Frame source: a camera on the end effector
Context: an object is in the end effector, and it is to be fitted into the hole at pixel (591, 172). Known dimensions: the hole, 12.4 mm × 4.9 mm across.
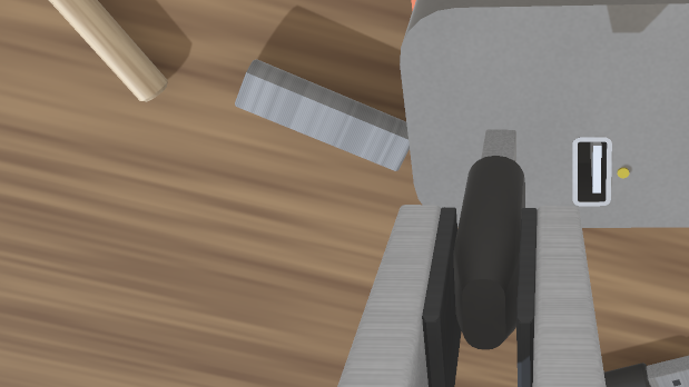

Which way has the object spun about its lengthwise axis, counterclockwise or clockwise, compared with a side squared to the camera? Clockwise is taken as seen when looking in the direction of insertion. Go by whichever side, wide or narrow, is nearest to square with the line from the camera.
counterclockwise

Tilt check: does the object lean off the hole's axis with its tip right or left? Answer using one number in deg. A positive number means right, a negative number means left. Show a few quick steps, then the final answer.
Tip at (501, 166)
30 mm back along its center line: (488, 277)
If it were straight, that would be at (489, 307)
The difference has a component of 0.2 px right
At about 8.39 px/mm, that's 0.2 / 8.39 = 0.0 mm
Its tail end leans asin(0.0 / 30) = 0° that way
=> 0

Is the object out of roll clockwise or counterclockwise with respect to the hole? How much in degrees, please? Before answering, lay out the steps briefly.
Across its tip, its midline runs from (486, 165) to (516, 166)
Matched to the hole, that would run from (486, 166) to (516, 165)
So it's rolled about 1° clockwise
=> clockwise, 1°

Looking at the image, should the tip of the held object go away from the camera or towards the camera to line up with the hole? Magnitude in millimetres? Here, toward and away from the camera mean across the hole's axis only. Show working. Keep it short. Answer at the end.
Tip at (501, 166), hole at (591, 172)
Gap along the axis ≈ 14.1 mm
Pushed straight in, it lands at (505, 116)
Its miss has a component of 54.8 px towards the camera
Scale that way ≈ 5.07 px/mm
Offset = 54.8 / 5.07 = 10.8 mm
=> away, 10.8 mm

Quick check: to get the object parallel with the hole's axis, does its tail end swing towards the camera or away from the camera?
away

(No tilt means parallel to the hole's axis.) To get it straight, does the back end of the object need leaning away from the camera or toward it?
Away from the camera

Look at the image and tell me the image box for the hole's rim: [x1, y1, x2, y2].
[577, 141, 607, 202]

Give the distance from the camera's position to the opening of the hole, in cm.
15.1 cm

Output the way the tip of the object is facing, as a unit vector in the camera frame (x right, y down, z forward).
[0.03, -0.38, 0.92]
